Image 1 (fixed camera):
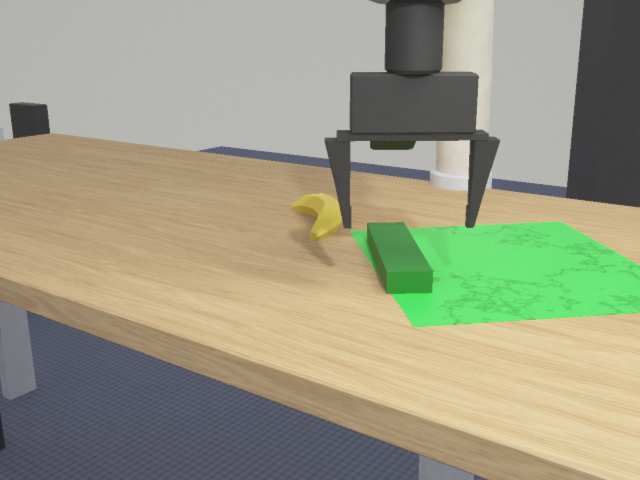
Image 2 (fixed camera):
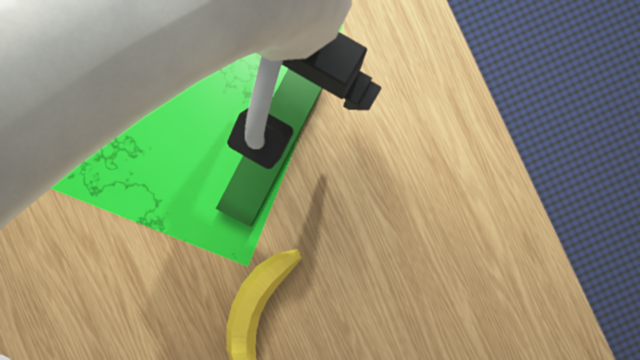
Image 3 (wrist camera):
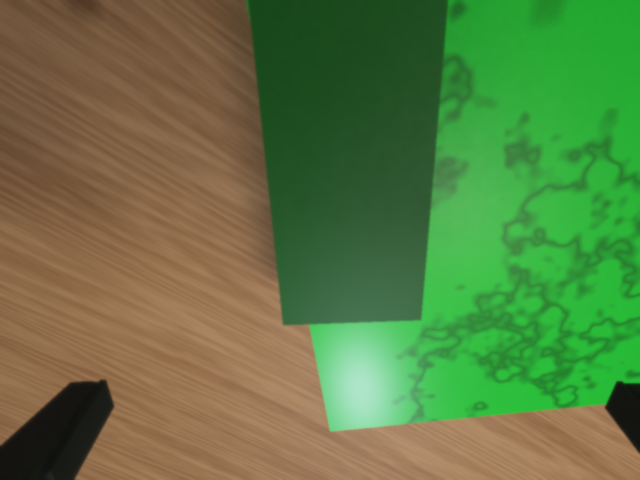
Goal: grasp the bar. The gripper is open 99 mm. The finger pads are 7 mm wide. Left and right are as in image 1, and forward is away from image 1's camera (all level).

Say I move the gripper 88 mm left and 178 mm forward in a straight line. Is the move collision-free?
Yes.
